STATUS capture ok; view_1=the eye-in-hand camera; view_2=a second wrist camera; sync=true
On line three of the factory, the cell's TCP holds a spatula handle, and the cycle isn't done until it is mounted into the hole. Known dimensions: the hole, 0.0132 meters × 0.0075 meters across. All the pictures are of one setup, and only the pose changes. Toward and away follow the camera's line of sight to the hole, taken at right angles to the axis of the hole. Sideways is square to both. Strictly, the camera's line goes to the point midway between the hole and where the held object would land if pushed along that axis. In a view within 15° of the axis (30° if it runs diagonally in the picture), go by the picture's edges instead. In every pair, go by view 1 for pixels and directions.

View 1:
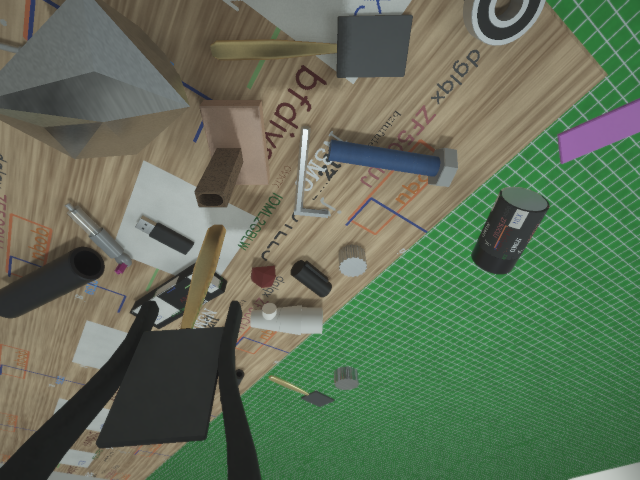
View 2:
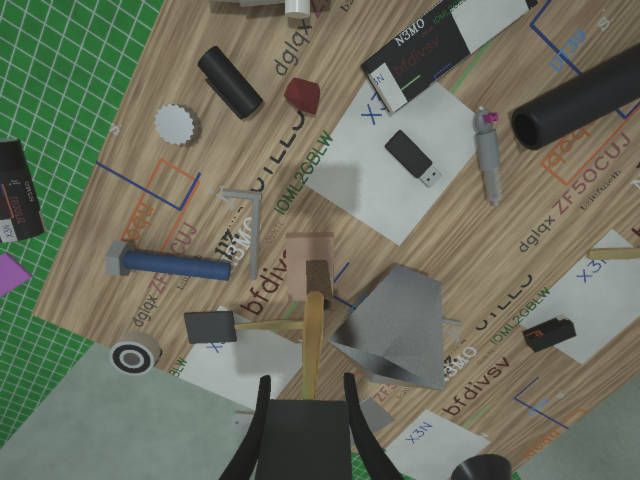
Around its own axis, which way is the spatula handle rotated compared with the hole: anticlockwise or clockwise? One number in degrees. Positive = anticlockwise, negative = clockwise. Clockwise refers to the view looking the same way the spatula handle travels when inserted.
0
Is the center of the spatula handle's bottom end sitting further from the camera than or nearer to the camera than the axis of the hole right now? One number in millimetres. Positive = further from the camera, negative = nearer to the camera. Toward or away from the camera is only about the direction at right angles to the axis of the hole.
10
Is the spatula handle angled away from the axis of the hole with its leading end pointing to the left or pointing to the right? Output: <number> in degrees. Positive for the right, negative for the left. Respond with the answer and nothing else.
-1
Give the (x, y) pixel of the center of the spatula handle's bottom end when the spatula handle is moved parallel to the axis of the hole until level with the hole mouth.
(220, 218)

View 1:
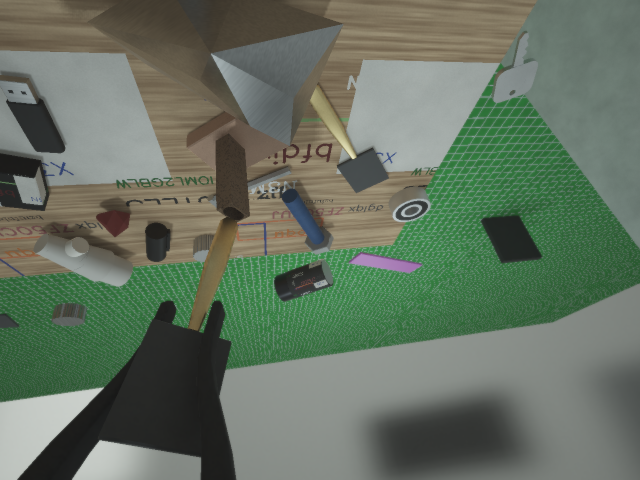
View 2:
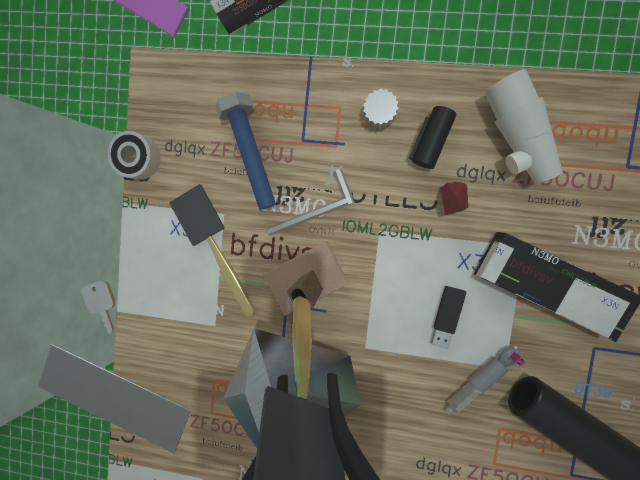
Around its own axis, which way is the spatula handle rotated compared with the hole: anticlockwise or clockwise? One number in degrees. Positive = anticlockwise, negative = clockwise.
32
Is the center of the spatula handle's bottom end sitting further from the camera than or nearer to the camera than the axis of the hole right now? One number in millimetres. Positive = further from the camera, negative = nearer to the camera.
1
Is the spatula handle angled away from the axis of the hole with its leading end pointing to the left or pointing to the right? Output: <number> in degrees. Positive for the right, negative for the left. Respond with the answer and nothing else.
12
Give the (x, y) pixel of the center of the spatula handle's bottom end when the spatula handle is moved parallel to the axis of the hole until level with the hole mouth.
(230, 215)

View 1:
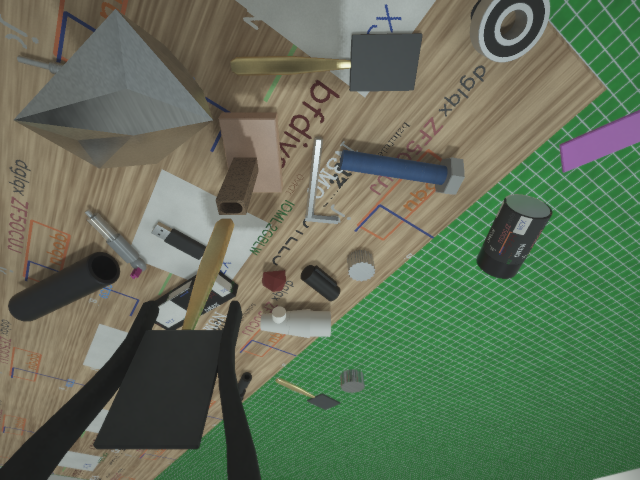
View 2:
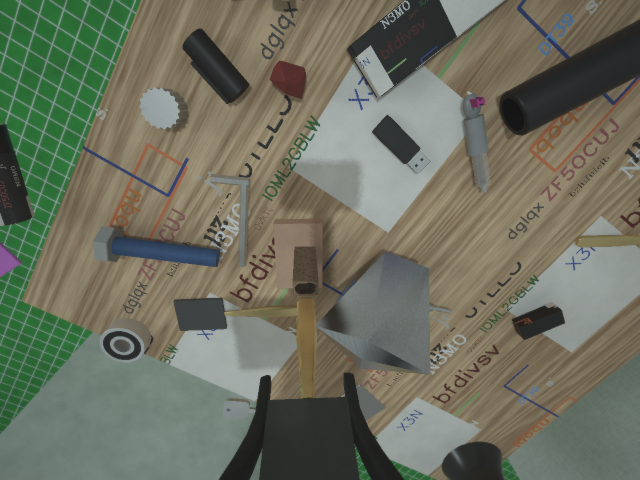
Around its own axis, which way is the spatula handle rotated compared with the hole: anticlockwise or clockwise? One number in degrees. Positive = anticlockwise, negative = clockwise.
0
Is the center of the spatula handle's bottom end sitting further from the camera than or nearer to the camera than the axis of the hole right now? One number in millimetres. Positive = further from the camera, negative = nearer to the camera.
0
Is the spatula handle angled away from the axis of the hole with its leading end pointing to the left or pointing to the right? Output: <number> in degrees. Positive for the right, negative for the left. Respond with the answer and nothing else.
0
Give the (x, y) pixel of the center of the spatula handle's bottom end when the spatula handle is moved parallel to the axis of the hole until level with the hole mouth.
(230, 207)

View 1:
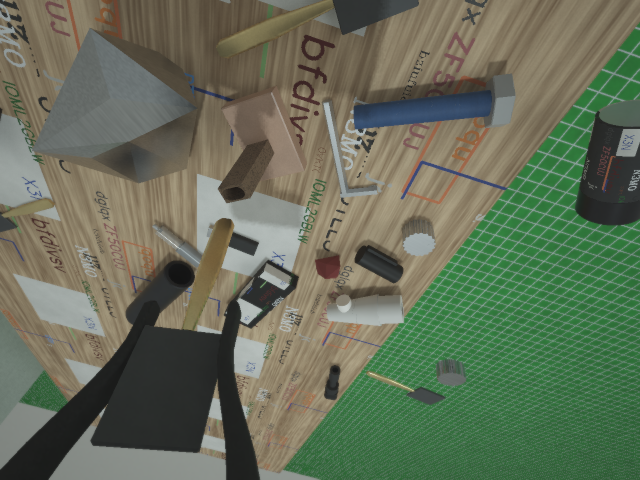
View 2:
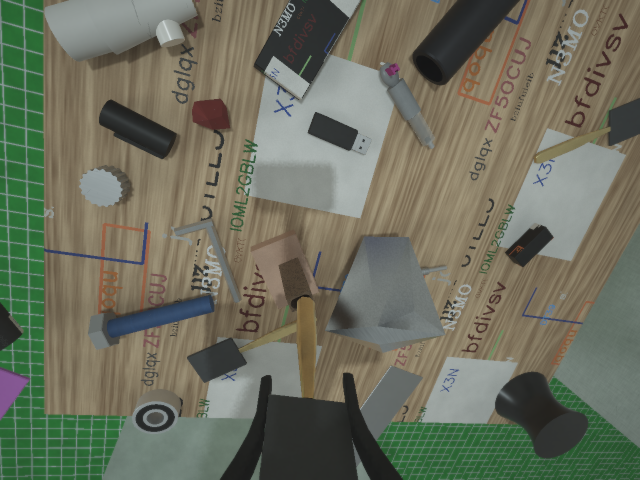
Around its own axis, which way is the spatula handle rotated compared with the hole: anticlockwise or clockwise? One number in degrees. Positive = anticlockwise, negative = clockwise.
-31
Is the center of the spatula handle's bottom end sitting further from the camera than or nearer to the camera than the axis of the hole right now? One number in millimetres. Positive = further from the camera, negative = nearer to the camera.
8
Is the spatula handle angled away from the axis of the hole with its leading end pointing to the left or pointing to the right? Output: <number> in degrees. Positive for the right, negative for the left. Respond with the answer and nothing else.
-6
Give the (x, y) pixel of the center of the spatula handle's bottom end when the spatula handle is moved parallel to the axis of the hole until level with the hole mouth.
(234, 206)

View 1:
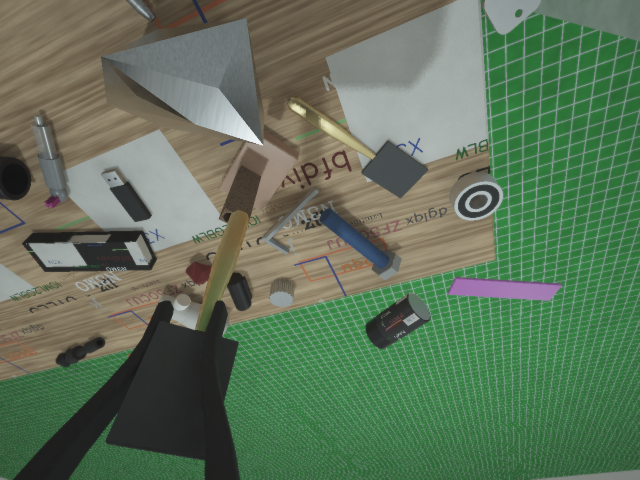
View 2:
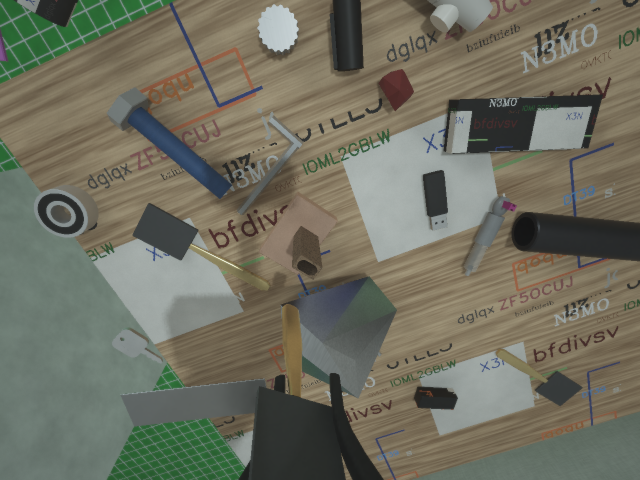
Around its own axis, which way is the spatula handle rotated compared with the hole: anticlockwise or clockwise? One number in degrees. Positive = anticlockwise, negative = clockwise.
10
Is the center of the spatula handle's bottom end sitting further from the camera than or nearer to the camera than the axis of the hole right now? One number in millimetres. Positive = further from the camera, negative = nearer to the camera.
-19
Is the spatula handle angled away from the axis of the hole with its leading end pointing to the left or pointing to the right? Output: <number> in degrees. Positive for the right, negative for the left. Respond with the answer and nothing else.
1
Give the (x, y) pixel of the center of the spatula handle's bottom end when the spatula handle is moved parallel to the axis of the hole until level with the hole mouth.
(247, 196)
